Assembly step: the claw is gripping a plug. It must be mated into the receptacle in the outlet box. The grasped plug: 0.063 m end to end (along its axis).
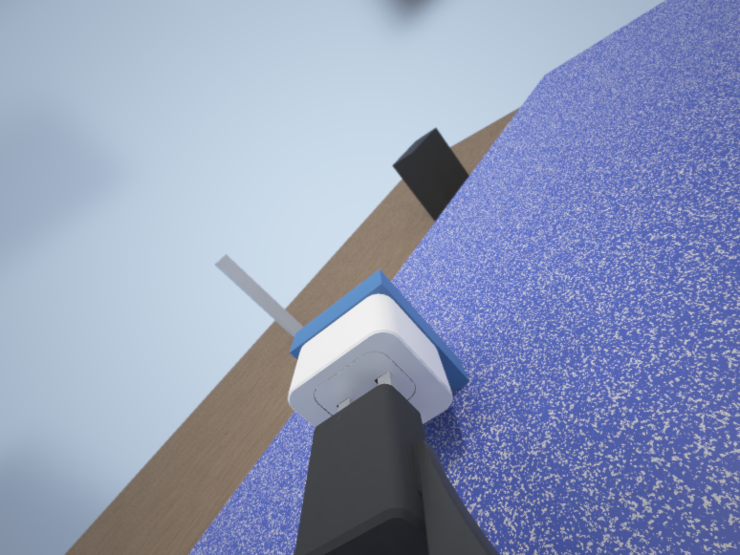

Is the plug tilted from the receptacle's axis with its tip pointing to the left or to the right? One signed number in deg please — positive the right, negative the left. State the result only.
0
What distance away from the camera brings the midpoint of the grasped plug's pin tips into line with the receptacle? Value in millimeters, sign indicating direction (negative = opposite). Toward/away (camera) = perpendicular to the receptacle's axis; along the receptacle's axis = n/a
3.6
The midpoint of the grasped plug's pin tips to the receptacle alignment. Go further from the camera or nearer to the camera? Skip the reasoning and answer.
further
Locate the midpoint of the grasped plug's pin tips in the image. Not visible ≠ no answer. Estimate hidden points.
[366, 390]
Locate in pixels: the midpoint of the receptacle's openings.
[364, 392]
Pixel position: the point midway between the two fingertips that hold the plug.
[369, 477]
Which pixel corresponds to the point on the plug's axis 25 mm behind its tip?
[367, 439]
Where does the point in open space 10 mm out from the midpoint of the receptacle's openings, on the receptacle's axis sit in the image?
[365, 410]
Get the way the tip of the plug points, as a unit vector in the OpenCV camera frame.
[-0.02, -0.38, 0.93]
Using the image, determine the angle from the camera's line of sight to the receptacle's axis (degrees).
43 degrees
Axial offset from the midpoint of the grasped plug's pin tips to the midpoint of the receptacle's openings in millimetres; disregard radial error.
2.3 mm
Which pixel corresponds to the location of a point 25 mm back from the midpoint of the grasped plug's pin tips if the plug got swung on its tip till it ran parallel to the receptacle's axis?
[367, 439]
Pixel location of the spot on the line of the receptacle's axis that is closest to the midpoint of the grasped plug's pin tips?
[364, 396]
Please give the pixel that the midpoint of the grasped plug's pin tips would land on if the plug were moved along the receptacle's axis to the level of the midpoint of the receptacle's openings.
[366, 386]
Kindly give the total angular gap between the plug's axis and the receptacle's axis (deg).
0 degrees
